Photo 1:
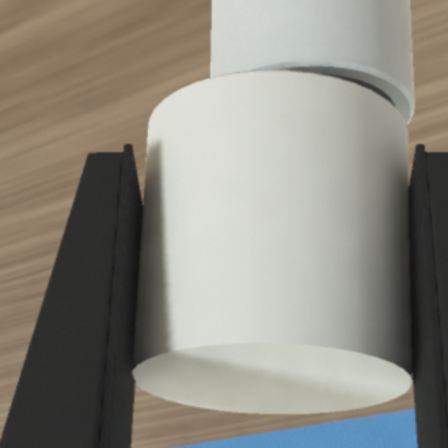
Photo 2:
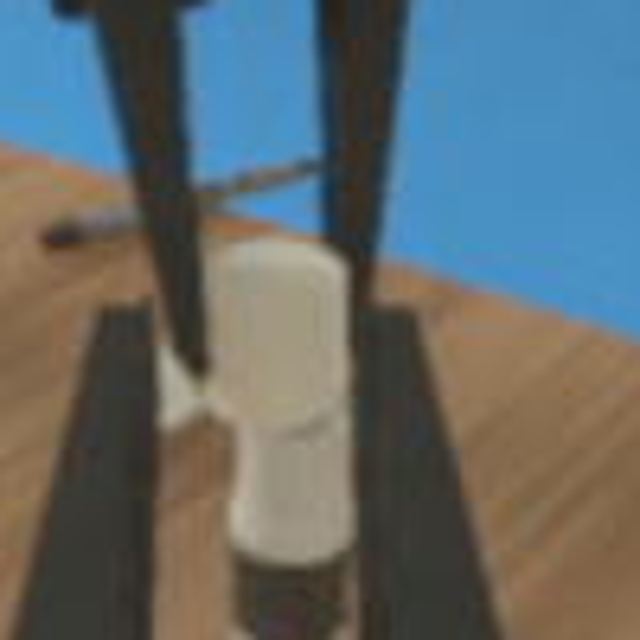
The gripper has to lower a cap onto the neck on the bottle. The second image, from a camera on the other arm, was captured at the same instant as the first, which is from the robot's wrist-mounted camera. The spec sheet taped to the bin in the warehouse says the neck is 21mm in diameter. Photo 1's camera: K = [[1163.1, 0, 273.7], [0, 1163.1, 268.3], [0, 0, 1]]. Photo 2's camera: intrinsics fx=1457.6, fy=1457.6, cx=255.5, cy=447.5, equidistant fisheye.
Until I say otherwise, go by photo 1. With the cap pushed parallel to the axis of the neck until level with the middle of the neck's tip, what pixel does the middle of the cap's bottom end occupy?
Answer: (277, 112)
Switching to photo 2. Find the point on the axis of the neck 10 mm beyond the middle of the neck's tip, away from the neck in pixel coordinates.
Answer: (294, 358)
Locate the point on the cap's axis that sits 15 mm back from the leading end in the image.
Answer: (273, 325)
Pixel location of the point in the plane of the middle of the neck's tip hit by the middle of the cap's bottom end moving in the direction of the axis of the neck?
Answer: (274, 404)
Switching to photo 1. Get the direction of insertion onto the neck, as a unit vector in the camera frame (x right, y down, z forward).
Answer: [0.00, -0.94, 0.34]
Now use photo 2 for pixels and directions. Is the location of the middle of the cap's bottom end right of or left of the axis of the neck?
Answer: Left
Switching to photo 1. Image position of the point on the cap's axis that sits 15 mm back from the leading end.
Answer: (274, 272)
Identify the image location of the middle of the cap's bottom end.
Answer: (277, 133)
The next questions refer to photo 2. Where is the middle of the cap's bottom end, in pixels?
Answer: (274, 394)
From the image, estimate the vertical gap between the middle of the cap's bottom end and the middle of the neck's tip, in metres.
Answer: 0.002
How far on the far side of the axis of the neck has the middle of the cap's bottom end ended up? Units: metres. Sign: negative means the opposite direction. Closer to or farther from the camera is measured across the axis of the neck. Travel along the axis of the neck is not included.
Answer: 0.000
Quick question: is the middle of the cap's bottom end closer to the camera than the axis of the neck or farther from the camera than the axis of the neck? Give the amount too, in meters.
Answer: 0.000 m
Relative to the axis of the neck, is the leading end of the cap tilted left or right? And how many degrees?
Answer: 1° right
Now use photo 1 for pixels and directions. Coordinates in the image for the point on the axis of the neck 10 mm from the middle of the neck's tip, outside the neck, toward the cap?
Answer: (313, 205)
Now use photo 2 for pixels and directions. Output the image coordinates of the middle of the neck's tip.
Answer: (293, 404)
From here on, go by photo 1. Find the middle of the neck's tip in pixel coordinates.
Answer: (312, 115)
